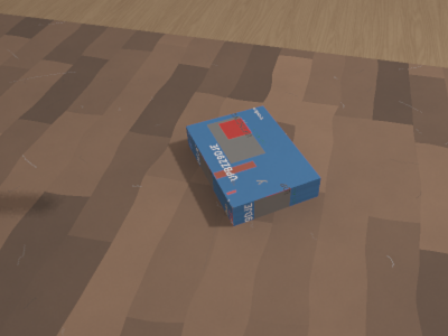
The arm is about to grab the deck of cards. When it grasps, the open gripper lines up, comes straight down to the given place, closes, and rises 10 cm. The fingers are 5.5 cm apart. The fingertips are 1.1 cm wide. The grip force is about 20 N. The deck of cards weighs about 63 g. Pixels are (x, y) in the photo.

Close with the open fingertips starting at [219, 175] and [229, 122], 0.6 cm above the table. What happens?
A finger hits the deck of cards on the way in.
